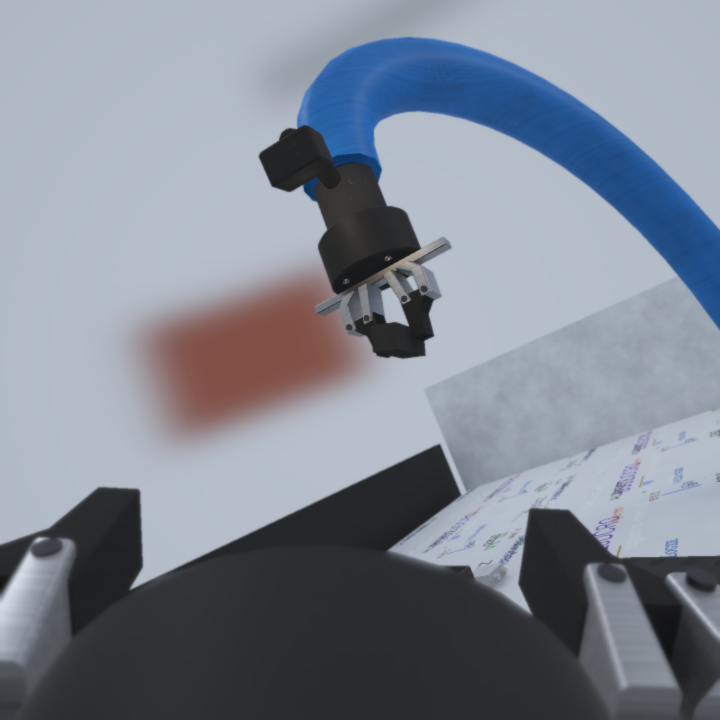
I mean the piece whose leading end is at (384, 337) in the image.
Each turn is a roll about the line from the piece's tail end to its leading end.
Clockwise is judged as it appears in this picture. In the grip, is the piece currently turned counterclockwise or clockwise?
Clockwise

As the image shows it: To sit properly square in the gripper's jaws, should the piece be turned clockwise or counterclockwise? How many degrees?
17 degrees counterclockwise
